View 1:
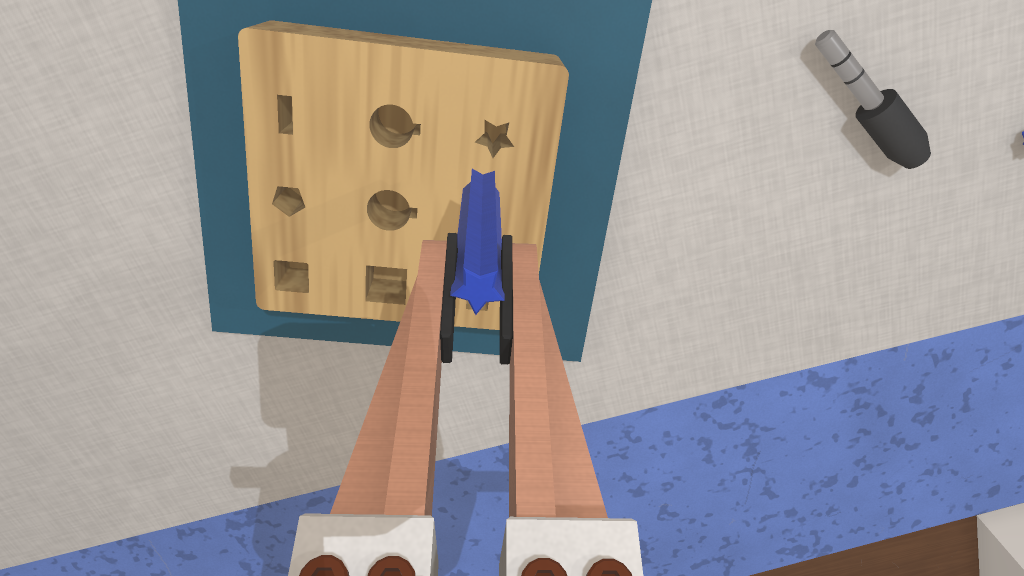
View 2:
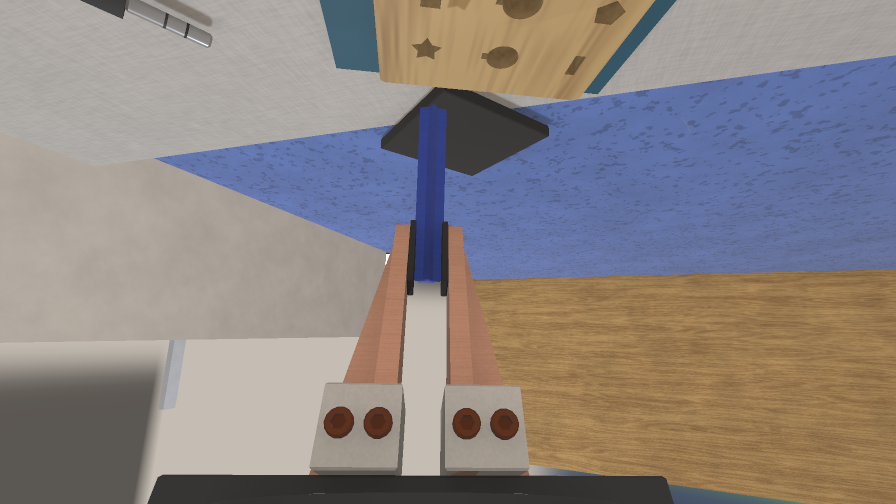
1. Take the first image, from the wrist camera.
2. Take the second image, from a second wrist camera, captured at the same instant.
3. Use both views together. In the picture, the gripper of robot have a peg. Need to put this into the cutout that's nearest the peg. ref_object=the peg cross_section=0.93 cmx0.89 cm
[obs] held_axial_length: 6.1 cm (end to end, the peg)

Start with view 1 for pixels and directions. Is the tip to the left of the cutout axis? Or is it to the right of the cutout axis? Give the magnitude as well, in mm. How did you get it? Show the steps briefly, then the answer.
Tip at (481, 184), cutout at (495, 138)
Gap along the axis ≈ 28.3 mm
Pushed straight in, it lands at (482, 153)
Its miss has a component of 12.5 px to the left
Scale that way ≈ 3.46 px/mm
Offset = 12.5 / 3.46 = 3.6 mm
Answer: 3.6 mm left

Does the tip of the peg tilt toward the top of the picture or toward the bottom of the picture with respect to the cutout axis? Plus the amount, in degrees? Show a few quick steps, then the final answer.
Tip at (481, 184)
50 mm back along its center line: (479, 265)
If it were straight, that would be at (478, 269)
The difference has a component of 4.5 px toward the top of the picture
At about 4.92 px/mm, that's 4.5 / 4.92 = 0.9 mm
Its rear end leans asin(0.9 / 50) = 1° that way, so its tip points toward the bottom of the picture
Answer: 1° down

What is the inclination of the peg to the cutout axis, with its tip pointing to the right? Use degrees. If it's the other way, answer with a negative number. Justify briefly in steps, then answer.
Tip at (481, 184)
50 mm back along its center line: (479, 265)
If it were straight, that would be at (478, 269)
The difference has a component of 0.4 px to the right
At about 5.45 px/mm, that's 0.4 / 5.45 = 0.1 mm
Its rear end leans asin(0.1 / 50) = 0° that way
Answer: 0

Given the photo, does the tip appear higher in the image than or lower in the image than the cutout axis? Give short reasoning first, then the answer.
Tip at (481, 184), cutout at (495, 138)
Gap along the axis ≈ 28.3 mm
Pushed straight in, it lands at (482, 153)
Its miss has a component of 15.6 px toward the bottom of the picture
Scale that way ≈ 3.42 px/mm
Offset = 15.6 / 3.42 = 4.6 mm
Answer: Lower
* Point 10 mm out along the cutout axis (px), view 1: (495, 147)
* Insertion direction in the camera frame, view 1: [-0.03, -0.46, 0.89]
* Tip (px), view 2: (433, 110)
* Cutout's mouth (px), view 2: (426, 49)
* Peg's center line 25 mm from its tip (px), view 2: (430, 177)
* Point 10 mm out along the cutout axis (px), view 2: (425, 73)
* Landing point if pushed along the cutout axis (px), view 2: (435, 41)
